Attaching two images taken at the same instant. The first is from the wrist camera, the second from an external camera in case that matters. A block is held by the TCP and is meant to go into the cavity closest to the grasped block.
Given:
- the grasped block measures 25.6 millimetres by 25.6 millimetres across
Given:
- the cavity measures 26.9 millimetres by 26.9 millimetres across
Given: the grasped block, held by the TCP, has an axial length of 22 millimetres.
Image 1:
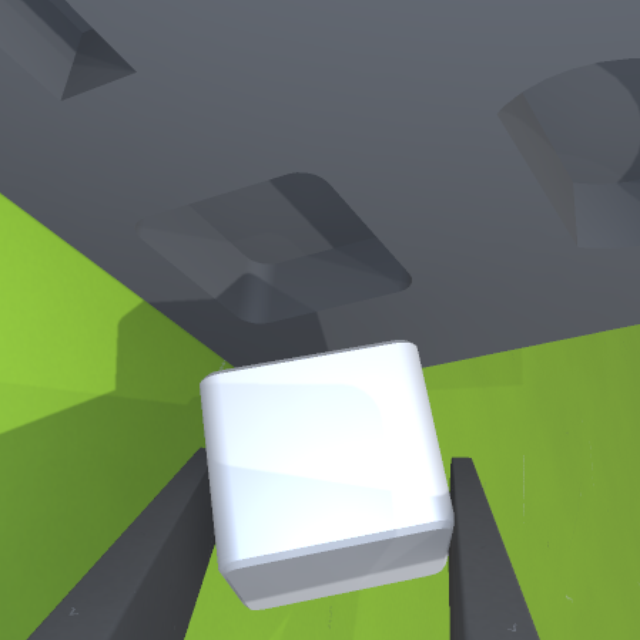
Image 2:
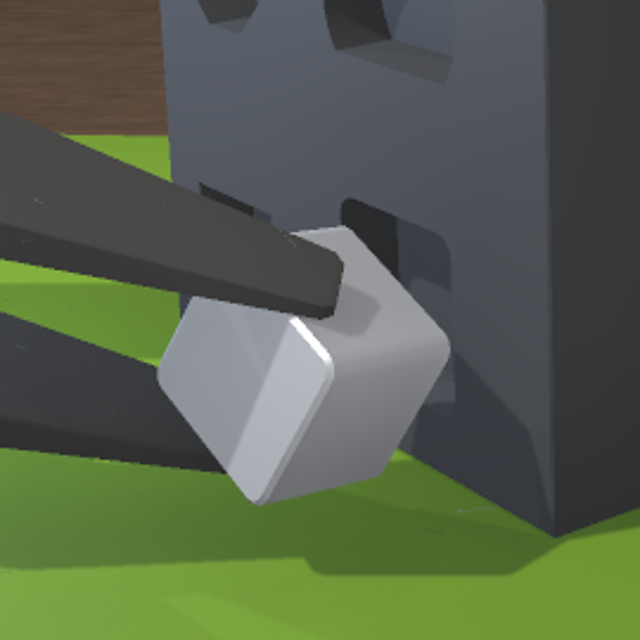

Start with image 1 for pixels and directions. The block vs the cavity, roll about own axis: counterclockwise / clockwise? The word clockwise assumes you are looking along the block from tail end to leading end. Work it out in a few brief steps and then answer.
Across its leading end, its midline runs from (218, 411) to (408, 377)
Matched to the cavity, that would run from (235, 424) to (398, 361)
So it's rolled about 27° clockwise
Answer: clockwise

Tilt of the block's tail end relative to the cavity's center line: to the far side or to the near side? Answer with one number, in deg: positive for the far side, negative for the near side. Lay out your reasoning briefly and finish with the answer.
If it were straight, the block would be seen about 64° from end-on
It's seen about 68° from end-on
Its tail end leans 68 - 64 = 4° to the far side, so its leading end points to the near side
Answer: 4

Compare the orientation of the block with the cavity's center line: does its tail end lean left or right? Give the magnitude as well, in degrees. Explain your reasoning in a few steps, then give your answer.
Leading end at (314, 393)
20 mm back along its center line: (340, 551)
If it were straight, that would be at (299, 550)
The difference has a component of 41.7 px right
At about 8.65 px/mm, that's 41.7 / 8.65 = 4.8 mm
Its tail end leans asin(4.8 / 20) = 14° that way, so its leading end points left
Answer: 14° right

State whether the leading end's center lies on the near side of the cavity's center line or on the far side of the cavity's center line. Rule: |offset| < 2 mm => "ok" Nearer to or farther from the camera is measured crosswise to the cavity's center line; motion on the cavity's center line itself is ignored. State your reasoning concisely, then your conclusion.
Image 1: leading end at (314, 393), cavity at (277, 256)
Image 2: leading end at (360, 350), cavity at (396, 304)
Let g be the gap along the axis, d the offset away from image 1's camera, and s the offset to the right in image 1
s ≈ 6.6 mm
In image 1 it looks 16.6 mm out along the axis: 0.83 g + 0.55 d - 0.02 s = 16.6
In image 2 it looks 4.8 mm across the axis (down is positive): 0.87 d - 0.49 s = 4.8
Solving: g = 14.0 mm, d = 9.2 mm
Answer: far side

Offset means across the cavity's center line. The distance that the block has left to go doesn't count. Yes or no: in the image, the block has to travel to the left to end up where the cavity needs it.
Yes

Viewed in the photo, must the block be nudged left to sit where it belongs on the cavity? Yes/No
Yes
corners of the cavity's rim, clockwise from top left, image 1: (123, 224), (313, 166), (420, 286), (250, 327)
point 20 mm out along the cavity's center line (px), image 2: (278, 337)
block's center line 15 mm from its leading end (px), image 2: (280, 365)
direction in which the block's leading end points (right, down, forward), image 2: [0.74, -0.05, 0.67]
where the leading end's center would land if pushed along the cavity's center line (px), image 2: (443, 326)
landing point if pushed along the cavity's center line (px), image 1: (324, 300)

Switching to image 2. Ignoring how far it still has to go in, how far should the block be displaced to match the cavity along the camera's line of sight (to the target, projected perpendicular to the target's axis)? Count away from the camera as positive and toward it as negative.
+10.2 mm
